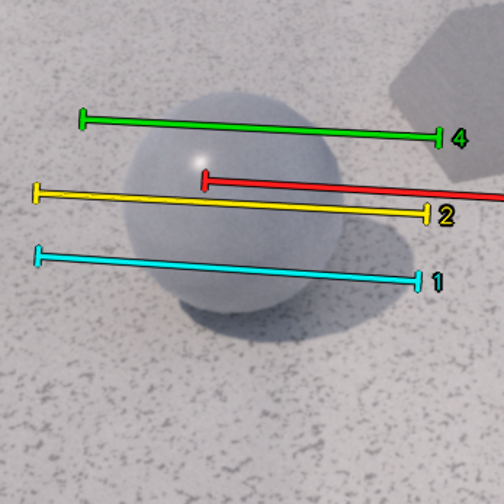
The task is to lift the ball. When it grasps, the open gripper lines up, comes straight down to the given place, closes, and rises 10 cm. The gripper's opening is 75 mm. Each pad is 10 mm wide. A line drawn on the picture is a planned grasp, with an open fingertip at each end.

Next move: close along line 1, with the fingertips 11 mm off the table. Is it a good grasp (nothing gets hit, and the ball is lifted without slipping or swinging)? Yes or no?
Yes
